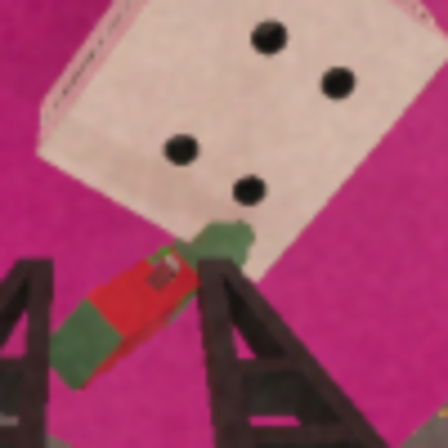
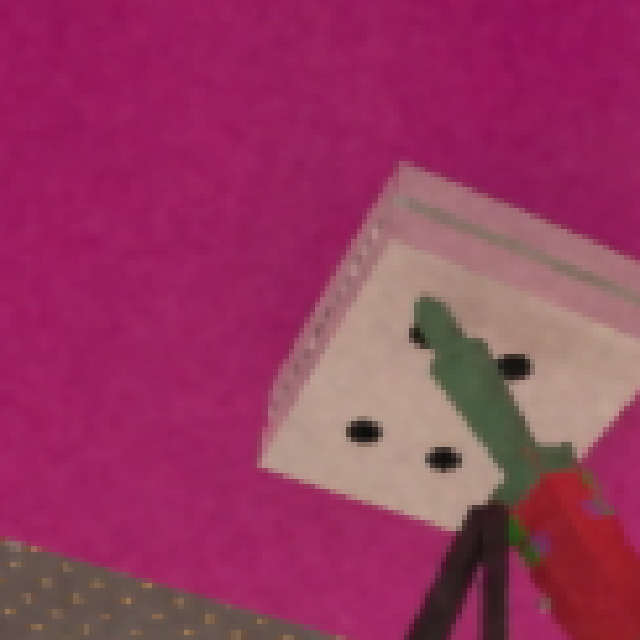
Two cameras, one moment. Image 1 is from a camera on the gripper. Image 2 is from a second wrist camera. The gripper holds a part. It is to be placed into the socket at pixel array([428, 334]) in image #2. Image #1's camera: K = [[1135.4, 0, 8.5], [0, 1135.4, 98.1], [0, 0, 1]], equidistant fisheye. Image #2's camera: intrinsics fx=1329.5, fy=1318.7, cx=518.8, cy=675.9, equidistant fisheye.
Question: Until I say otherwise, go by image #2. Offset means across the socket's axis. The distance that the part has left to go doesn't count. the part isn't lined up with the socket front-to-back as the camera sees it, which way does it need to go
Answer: back, away from the camera

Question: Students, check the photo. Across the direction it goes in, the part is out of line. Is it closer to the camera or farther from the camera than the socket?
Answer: Closer

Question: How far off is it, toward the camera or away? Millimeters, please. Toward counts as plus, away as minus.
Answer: +6 mm

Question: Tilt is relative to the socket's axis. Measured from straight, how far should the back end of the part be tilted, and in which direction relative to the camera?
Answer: 12°, toward the camera

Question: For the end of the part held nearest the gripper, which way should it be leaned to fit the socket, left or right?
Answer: left

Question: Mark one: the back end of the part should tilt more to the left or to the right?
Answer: left

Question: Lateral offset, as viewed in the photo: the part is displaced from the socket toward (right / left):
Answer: Left

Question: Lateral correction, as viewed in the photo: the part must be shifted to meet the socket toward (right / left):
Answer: Right
